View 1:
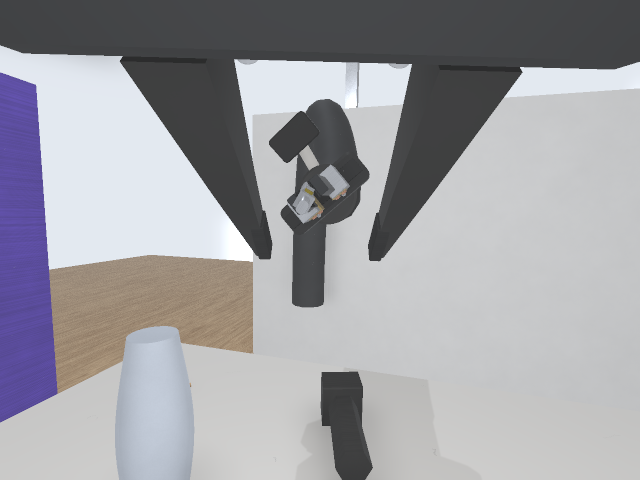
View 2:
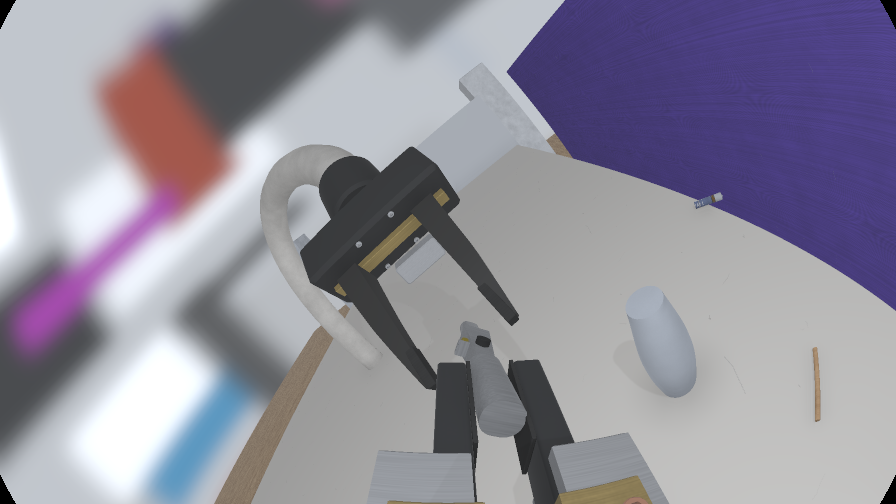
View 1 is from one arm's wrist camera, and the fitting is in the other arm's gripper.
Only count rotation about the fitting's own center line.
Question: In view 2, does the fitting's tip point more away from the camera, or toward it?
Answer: Away
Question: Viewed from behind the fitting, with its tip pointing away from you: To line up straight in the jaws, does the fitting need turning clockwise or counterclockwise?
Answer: Counterclockwise
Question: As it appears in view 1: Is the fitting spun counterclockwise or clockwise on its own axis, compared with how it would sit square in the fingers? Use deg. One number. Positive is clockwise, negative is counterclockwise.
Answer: -18
